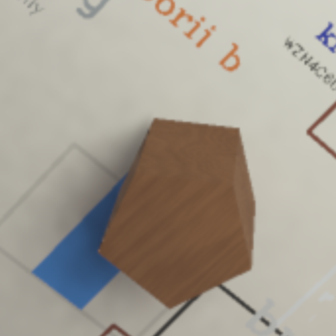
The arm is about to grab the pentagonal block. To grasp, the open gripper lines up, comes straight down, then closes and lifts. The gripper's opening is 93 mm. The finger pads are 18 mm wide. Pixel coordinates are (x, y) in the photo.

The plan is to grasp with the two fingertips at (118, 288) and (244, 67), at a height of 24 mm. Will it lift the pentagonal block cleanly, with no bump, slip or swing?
Yes.
